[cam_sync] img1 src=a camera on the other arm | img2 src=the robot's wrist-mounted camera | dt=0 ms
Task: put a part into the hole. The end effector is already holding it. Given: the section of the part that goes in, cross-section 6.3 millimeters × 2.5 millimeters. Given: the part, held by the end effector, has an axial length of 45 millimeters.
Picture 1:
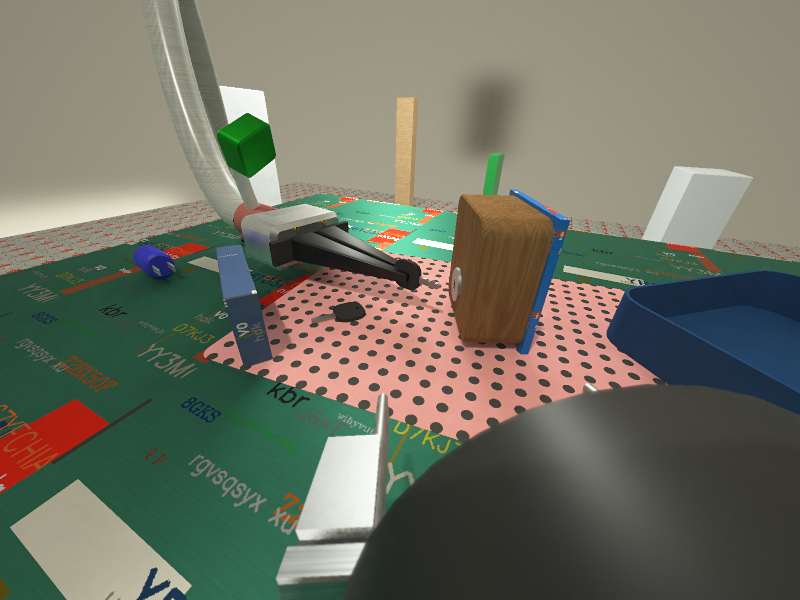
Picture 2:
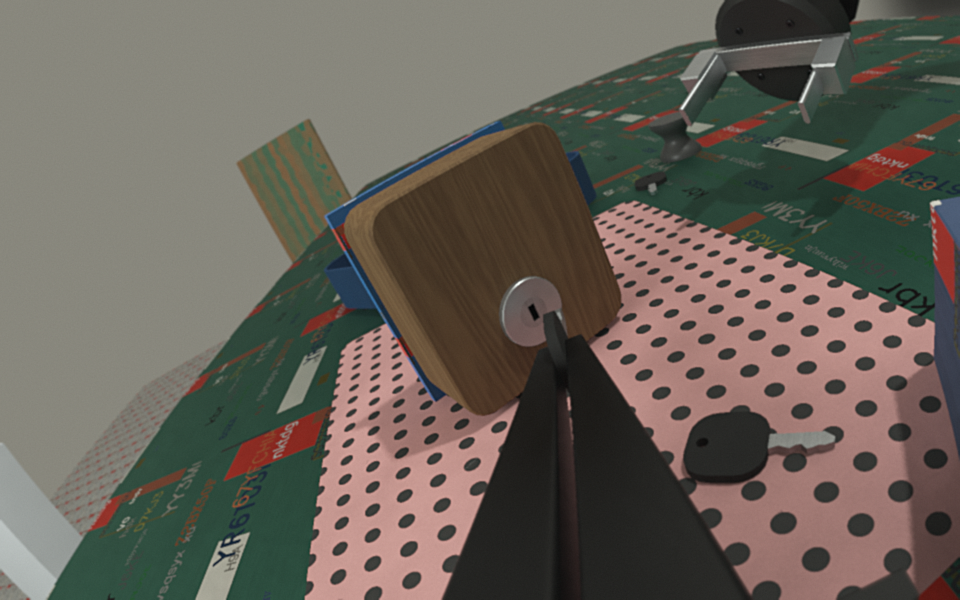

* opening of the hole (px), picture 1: (454, 284)
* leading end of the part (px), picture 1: (440, 286)
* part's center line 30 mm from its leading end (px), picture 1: (409, 275)
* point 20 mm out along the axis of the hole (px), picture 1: (430, 284)
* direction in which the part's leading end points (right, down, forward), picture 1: [0.82, 0.34, -0.46]
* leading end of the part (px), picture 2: (558, 311)
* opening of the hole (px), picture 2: (533, 312)
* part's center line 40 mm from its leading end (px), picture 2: (564, 365)
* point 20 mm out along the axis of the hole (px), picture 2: (563, 321)
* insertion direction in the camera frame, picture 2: [-0.45, -0.16, 0.88]
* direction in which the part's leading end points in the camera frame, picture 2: [0.09, -0.41, 0.91]
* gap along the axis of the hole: 11.8 mm
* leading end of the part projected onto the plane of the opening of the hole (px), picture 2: (541, 306)
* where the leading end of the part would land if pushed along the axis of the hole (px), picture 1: (455, 287)

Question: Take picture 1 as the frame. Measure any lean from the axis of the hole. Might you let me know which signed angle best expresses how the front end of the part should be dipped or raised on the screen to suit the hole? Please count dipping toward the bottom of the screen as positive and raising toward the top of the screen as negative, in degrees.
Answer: -16.8°

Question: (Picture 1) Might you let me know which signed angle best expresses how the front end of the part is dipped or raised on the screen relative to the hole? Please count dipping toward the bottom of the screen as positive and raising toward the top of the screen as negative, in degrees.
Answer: +16.8°

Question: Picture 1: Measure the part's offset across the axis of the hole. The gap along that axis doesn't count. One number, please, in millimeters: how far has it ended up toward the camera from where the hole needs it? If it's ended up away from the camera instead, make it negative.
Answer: +3.8 mm

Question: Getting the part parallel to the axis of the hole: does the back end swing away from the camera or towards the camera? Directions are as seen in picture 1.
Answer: towards

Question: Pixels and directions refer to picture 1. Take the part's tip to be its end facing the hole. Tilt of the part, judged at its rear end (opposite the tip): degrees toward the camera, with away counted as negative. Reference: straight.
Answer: -30.5°

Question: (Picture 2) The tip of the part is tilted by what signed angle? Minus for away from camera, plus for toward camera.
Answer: -26.3°

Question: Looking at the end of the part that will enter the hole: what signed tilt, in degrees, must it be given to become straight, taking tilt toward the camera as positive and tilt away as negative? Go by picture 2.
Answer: 26.3°
